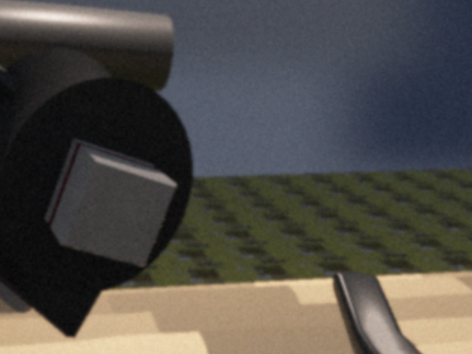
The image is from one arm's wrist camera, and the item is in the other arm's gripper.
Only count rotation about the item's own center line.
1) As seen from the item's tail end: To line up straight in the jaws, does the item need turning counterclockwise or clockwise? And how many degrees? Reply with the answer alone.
Counterclockwise, 27°
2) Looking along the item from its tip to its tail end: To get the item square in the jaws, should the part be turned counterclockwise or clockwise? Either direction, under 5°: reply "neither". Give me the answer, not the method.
Clockwise
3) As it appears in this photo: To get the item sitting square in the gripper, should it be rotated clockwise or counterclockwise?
Clockwise
